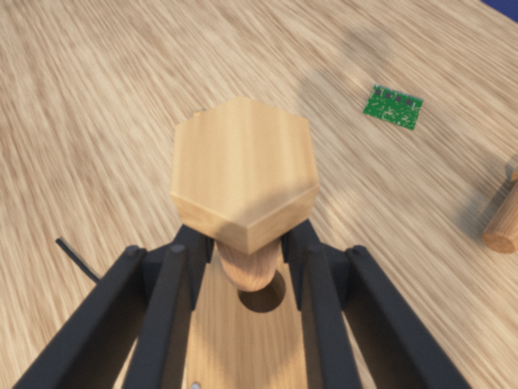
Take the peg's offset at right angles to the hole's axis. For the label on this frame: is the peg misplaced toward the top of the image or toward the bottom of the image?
Top
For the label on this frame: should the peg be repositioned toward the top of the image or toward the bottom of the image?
Bottom
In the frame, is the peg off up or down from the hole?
up
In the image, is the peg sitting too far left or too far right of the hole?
Left
